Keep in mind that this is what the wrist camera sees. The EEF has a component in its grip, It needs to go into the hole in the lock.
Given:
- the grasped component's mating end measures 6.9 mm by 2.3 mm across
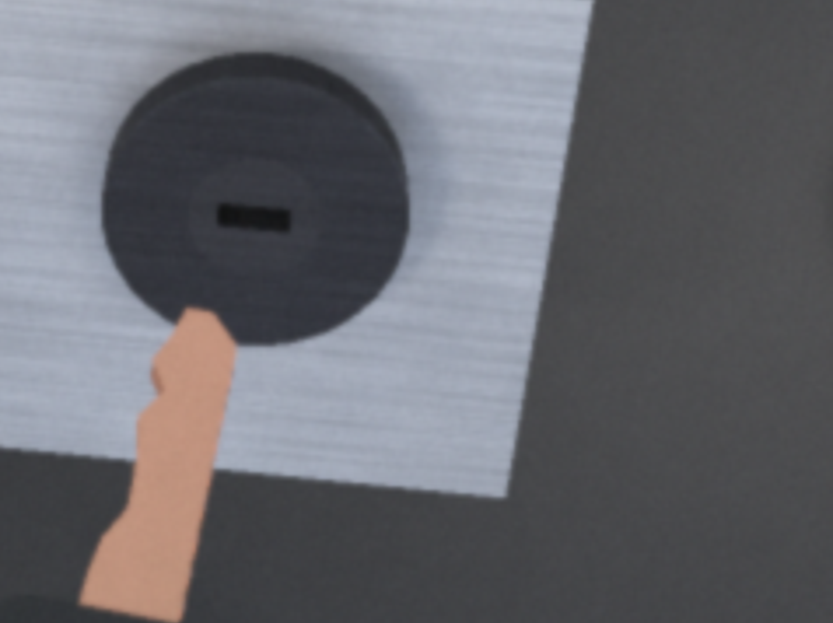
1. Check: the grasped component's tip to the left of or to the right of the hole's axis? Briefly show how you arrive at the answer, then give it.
Tip at (199, 320), hole at (254, 217)
Gap along the axis ≈ 30.4 mm
Pushed straight in, it lands at (214, 141)
Its miss has a component of 44.6 px to the left
Scale that way ≈ 10.42 px/mm
Offset = 44.6 / 10.42 = 4.3 mm
Answer: Left

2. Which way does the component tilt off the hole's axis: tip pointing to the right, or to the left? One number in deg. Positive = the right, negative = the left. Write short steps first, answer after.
Tip at (199, 320)
20 mm back along its center line: (150, 525)
If it were straight, that would be at (185, 478)
The difference has a component of 32.9 px to the left
At about 14.04 px/mm, that's 32.9 / 14.04 = 2.3 mm
Its tail end leans asin(2.3 / 20) = 7° that way, so its tip points to the right
Answer: 7

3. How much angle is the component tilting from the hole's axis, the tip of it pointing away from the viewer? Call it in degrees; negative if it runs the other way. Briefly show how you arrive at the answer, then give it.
Tip at (199, 320)
20 mm back along its center line: (150, 525)
If it were straight, that would be at (185, 478)
The difference has a component of 56.2 px away from the viewer
At about 11.44 px/mm, that's 56.2 / 11.44 = 4.9 mm
Its tail end leans asin(4.9 / 20) = 14° that way, so its tip points toward the viewer
Answer: -14

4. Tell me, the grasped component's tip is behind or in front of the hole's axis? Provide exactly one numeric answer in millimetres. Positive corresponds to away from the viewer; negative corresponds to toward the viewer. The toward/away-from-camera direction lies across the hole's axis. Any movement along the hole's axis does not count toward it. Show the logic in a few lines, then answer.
Tip at (199, 320), hole at (254, 217)
Gap along the axis ≈ 30.4 mm
Pushed straight in, it lands at (214, 141)
Its miss has a component of 73.2 px toward the viewer
Scale that way ≈ 9.17 px/mm
Offset = 73.2 / 9.17 = 8.0 mm
Answer: -8.0
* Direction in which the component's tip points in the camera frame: [0.18, -0.58, 0.80]
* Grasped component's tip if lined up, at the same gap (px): (246, 406)
